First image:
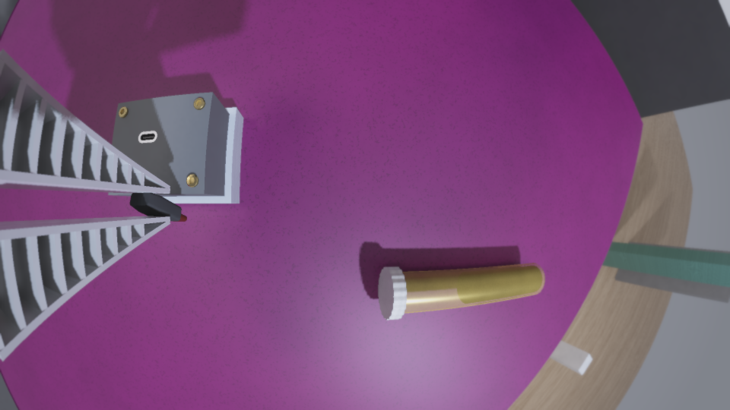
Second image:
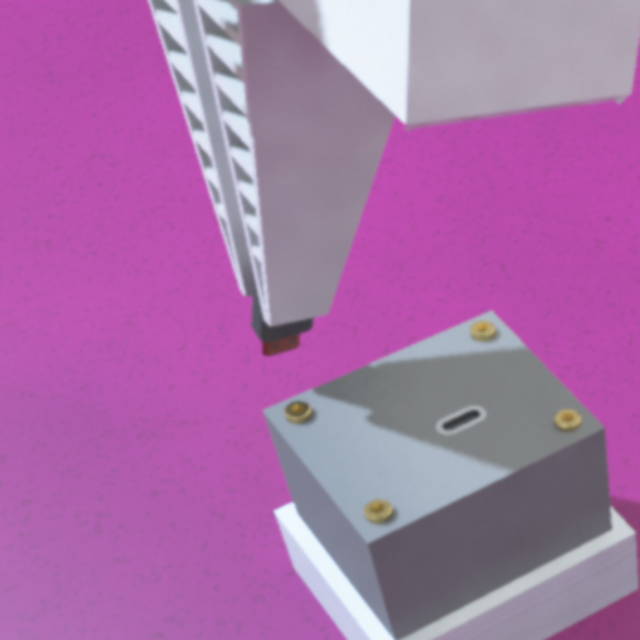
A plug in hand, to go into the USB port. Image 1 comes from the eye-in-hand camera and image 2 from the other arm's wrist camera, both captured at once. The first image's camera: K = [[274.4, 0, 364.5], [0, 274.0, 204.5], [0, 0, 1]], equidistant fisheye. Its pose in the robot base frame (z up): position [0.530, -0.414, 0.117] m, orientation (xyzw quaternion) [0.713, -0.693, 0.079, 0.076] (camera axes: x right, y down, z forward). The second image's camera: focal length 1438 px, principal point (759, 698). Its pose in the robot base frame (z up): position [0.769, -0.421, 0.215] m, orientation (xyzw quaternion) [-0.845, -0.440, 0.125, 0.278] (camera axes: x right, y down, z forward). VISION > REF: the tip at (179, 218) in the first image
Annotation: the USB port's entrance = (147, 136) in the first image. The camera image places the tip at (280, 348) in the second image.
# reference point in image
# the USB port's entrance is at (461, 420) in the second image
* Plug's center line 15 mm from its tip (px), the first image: (158, 208)
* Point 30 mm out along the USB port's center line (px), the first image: (109, 119)
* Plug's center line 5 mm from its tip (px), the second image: (281, 333)
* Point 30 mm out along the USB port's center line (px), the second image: (439, 303)
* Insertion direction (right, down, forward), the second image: [-0.03, 0.58, 0.81]
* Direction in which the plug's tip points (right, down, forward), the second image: [-0.33, 0.43, 0.84]
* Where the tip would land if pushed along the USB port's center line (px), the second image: (284, 363)
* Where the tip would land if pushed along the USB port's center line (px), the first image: (183, 218)
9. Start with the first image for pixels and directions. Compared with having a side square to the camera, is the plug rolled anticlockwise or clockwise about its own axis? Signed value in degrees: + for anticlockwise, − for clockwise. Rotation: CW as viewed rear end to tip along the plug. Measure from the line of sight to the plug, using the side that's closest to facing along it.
20
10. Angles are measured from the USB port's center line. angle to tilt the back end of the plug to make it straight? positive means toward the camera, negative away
+12°
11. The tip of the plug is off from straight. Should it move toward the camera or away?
away
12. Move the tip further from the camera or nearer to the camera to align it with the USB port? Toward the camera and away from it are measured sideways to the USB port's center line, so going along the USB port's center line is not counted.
Further
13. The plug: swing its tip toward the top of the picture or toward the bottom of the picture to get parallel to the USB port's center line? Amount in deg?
15 deg up
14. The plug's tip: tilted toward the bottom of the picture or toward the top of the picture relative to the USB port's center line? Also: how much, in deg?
15 deg down
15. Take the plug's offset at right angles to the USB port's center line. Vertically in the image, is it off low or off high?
Low
